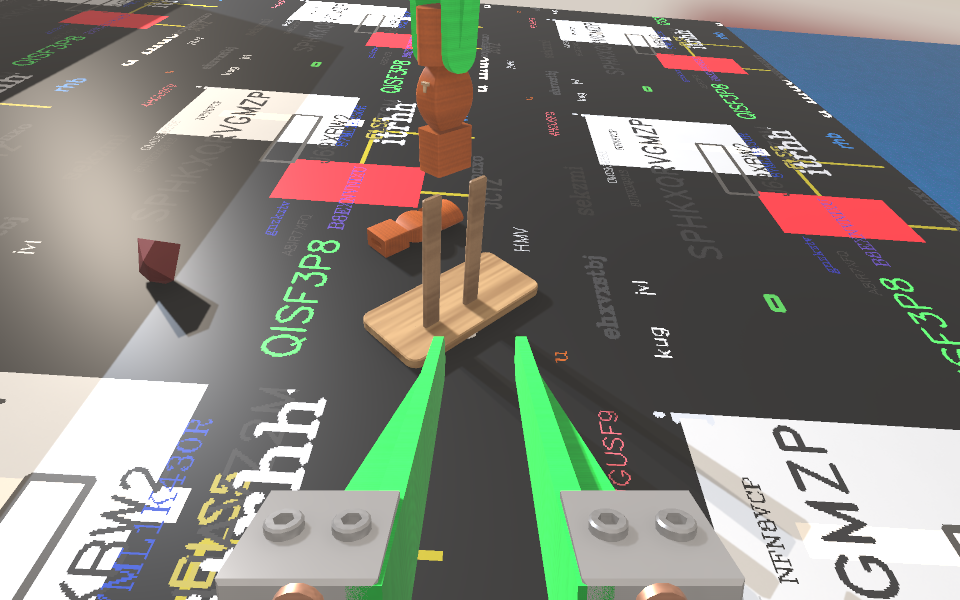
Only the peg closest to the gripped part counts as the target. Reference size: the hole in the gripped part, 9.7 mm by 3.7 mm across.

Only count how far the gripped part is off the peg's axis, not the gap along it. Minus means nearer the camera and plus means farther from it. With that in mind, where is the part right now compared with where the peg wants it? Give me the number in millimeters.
+4.6 mm
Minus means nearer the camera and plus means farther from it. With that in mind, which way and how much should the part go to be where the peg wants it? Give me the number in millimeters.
-4.6 mm
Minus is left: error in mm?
5.0 mm
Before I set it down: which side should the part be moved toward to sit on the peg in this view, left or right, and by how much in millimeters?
Left, 5.0 millimeters
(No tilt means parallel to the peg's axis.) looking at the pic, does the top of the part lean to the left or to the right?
left
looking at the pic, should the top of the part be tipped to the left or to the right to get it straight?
right
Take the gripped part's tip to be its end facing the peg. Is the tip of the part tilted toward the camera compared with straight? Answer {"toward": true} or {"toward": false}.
{"toward": true}
